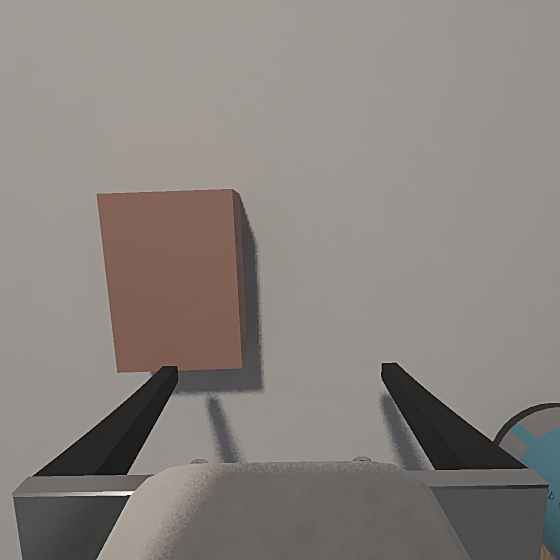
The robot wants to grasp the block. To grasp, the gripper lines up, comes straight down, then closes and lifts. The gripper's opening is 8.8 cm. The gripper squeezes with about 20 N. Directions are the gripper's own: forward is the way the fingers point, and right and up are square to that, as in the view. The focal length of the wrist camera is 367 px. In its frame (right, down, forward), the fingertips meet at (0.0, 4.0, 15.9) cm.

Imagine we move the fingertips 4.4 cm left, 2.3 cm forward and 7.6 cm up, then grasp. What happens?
It's held firmly, and lifts cleanly.

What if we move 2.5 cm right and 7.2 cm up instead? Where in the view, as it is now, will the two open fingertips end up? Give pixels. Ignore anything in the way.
(230, 201) and (450, 198)

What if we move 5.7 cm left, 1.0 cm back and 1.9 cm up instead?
(24, 339) and (246, 336)

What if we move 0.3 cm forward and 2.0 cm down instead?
(182, 412) and (378, 409)

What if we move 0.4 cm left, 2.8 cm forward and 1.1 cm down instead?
(186, 369) and (357, 367)

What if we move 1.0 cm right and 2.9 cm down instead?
(204, 433) and (401, 430)

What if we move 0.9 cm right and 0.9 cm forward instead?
(203, 364) and (396, 361)
